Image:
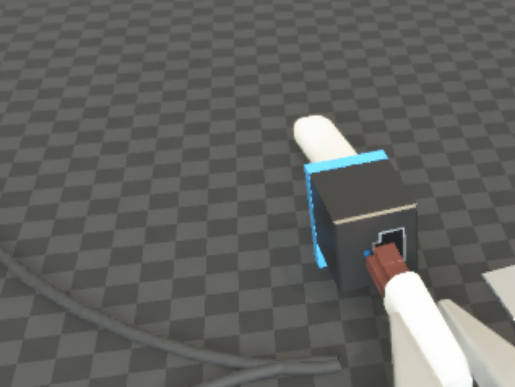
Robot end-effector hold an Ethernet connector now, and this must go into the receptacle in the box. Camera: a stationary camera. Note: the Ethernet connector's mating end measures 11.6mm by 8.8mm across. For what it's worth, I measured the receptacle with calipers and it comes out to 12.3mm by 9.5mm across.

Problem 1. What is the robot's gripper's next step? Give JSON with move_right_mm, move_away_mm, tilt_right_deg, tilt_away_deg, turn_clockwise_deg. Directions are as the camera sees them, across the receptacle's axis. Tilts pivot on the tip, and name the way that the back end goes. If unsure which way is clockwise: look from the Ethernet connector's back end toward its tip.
{"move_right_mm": 4.3, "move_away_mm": 1.7, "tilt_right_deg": 0, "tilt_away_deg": -10, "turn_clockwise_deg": 0}
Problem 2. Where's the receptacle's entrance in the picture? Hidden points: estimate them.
[392, 246]
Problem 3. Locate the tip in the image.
[383, 257]
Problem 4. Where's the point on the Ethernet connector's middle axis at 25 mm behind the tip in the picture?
[414, 315]
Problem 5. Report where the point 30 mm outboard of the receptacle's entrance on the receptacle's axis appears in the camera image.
[426, 305]
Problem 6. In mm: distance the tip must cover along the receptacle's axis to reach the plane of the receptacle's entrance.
4.2 mm
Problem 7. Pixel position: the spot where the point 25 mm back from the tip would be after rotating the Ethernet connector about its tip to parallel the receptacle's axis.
[410, 307]
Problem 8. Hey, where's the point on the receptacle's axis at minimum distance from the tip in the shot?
[396, 254]
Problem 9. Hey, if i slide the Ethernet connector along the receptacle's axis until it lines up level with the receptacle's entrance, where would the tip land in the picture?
[378, 249]
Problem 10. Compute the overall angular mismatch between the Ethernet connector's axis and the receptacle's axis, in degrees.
10
